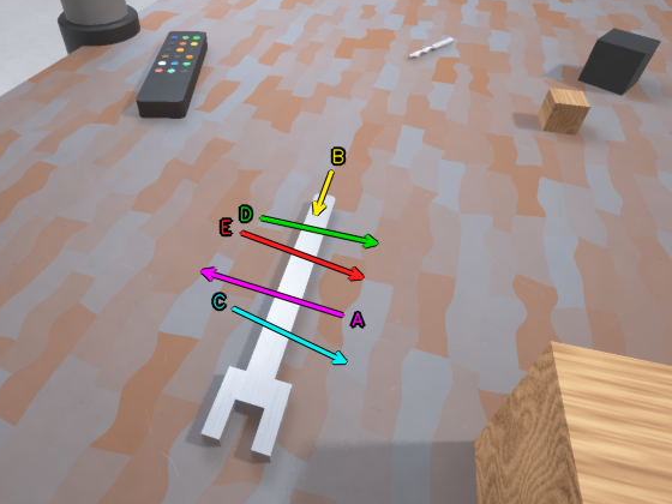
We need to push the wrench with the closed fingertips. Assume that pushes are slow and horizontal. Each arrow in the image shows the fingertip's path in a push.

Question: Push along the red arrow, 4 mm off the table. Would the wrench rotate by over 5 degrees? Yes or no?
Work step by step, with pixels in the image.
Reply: The push goes from [242, 233] to [361, 276].
In the image, it goes mostly right.
The center of mass is at [287, 305].
The push's line passes above the center of mass.
Pushing right, above the center of mass, turns it clockwise.
Answer: Yes
